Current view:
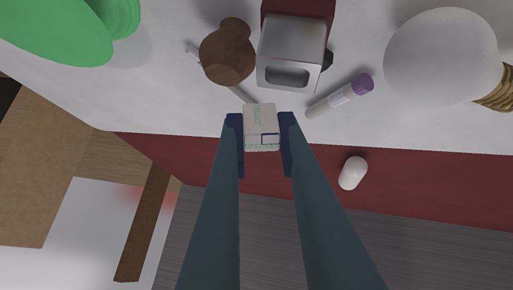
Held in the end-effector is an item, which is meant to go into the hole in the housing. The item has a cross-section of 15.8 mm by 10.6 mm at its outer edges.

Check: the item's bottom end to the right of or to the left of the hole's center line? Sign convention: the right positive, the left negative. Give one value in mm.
-10.1

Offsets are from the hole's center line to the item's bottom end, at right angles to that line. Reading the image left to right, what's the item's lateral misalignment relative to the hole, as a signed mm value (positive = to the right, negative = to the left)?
-10.1 mm

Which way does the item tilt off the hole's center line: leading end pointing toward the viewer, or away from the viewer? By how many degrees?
away, 26°

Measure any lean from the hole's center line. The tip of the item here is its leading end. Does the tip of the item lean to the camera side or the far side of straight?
It leans to the far side, by 26°.

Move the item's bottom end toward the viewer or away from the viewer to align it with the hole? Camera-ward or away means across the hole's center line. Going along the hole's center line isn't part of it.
toward

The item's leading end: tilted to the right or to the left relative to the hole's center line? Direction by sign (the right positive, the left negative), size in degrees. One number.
-11

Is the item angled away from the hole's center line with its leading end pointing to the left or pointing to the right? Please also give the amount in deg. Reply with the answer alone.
left, 11°

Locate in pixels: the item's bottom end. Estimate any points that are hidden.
(258, 111)

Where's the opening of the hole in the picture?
(286, 76)

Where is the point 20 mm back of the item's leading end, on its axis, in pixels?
(261, 138)

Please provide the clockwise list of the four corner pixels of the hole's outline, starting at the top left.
(265, 63), (311, 69), (306, 89), (265, 83)

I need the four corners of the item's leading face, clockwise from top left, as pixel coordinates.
(243, 103), (274, 103), (273, 118), (244, 119)

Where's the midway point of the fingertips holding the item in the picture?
(259, 120)

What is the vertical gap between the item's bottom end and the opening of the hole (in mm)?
16.4 mm

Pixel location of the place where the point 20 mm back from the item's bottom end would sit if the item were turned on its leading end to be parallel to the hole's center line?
(251, 149)

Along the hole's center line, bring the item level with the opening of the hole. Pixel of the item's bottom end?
(264, 83)

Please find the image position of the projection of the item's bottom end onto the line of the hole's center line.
(281, 106)

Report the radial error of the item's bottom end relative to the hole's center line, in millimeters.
13.3 mm
